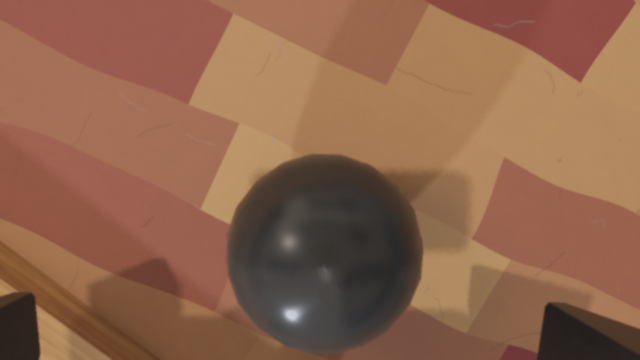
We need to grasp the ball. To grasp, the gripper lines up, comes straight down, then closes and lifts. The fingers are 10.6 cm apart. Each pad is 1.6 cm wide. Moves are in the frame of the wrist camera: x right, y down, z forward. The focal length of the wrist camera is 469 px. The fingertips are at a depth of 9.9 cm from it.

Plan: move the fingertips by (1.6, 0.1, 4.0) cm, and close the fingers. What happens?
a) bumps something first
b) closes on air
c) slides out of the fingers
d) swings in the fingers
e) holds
e
